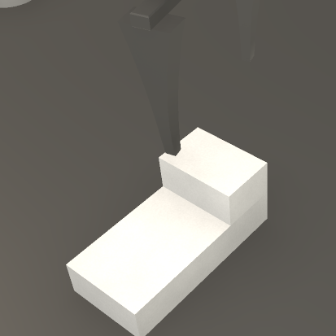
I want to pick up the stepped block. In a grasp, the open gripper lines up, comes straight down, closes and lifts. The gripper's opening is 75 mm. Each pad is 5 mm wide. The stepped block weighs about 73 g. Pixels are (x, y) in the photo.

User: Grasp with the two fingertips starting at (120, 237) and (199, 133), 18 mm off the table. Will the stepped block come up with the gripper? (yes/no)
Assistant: no
